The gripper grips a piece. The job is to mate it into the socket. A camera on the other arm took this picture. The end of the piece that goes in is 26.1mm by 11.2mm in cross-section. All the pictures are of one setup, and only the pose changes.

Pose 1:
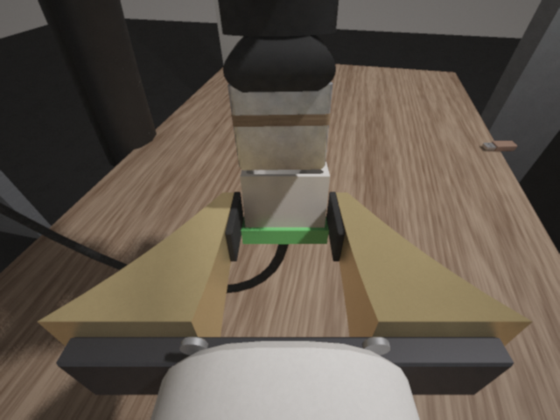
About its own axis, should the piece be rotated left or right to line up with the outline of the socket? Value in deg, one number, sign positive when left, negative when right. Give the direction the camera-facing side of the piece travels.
0
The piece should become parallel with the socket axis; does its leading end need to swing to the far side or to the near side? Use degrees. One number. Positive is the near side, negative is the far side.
5
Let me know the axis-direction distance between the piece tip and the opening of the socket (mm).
6.9 mm

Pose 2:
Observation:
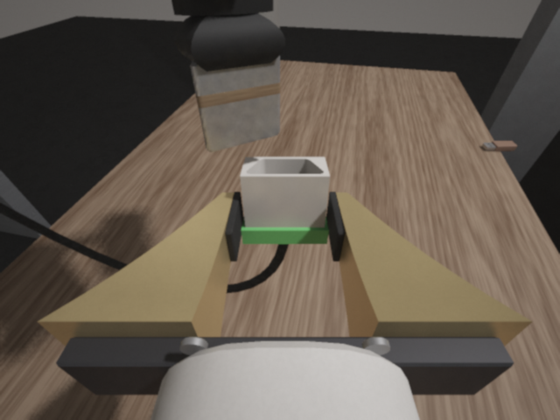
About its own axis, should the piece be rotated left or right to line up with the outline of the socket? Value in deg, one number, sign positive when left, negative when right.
31
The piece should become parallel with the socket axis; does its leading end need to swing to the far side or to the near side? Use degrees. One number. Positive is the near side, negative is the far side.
5
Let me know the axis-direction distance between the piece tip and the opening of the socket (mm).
10.8 mm

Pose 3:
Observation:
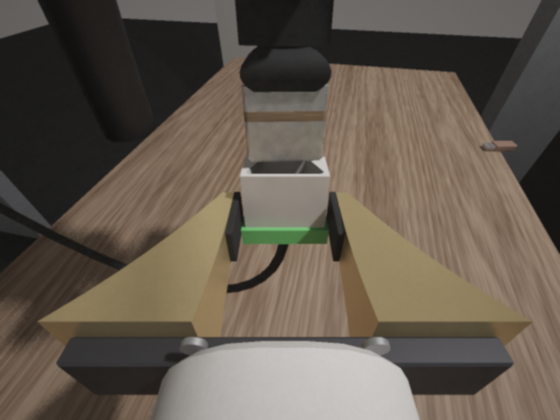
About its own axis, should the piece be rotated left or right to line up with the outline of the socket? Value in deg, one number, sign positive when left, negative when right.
2
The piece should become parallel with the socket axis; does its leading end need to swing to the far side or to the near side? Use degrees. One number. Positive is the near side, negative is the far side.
0
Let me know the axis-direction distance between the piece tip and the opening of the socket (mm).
3.0 mm

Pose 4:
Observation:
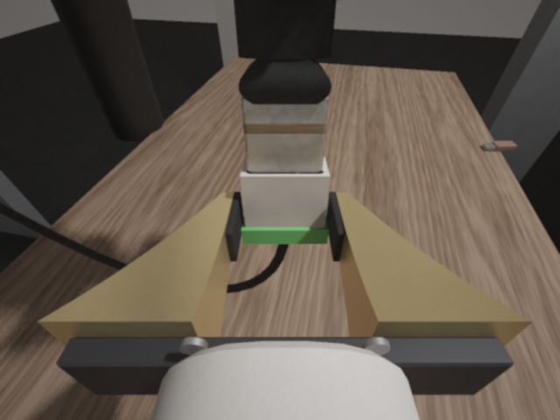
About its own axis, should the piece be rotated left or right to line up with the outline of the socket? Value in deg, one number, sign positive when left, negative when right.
0
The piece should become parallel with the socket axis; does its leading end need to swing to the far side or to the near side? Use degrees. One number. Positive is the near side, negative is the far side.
0
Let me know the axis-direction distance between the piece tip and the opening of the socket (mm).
0.2 mm

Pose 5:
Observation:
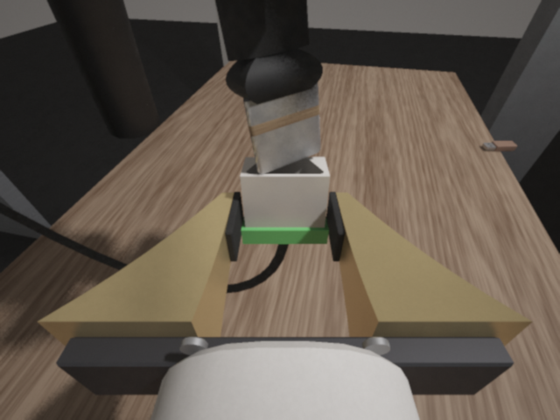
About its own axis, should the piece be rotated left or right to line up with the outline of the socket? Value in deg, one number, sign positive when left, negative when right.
30
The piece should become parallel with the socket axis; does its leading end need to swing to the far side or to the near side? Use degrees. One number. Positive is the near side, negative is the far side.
2
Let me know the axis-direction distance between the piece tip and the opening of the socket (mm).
1.4 mm

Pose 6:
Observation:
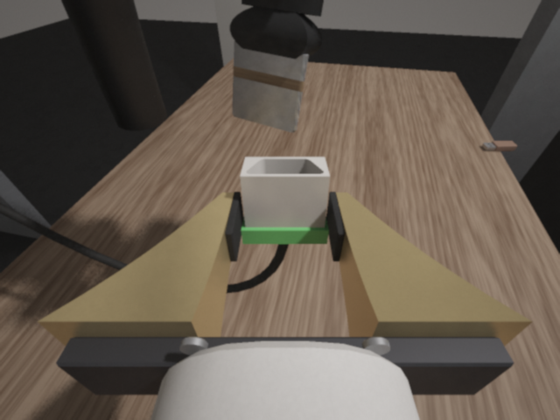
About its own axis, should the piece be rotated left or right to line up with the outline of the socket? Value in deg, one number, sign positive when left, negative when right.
-23
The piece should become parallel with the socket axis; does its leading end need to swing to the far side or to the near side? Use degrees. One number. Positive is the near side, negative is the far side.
-1
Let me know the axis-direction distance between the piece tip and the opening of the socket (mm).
11.5 mm
